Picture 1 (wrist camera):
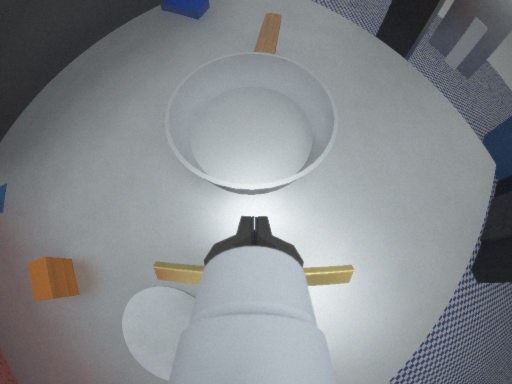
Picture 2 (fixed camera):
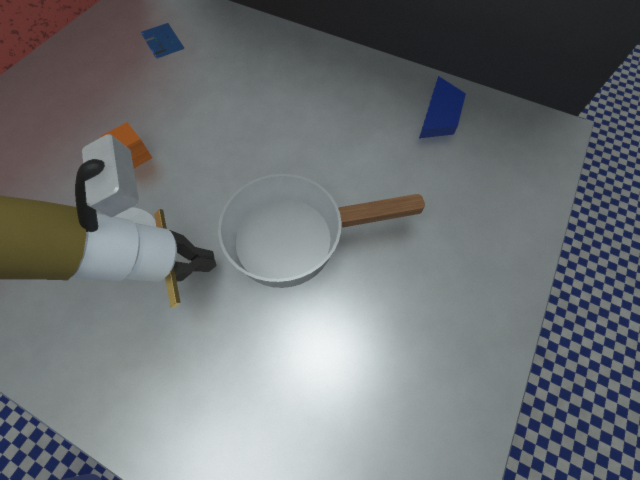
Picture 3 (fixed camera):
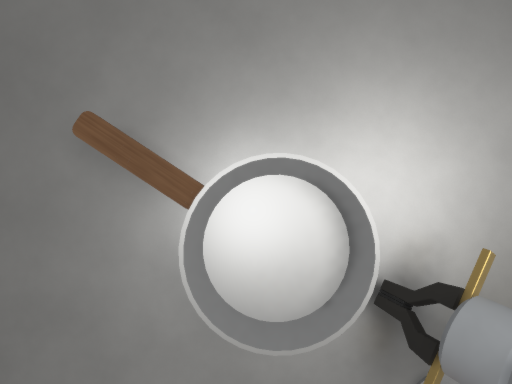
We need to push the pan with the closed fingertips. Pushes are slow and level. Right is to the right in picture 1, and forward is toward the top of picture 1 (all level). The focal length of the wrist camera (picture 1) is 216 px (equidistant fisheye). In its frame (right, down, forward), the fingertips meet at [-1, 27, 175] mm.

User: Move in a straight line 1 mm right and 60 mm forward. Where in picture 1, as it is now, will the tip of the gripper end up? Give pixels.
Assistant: [255, 157]

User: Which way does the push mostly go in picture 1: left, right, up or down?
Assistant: up

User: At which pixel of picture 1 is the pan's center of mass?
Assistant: [252, 117]

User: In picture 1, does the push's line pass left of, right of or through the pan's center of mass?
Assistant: Through it

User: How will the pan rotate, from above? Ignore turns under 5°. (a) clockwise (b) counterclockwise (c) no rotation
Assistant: c

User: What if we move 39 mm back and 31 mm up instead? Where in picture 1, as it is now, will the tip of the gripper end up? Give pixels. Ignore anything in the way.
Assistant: [254, 277]
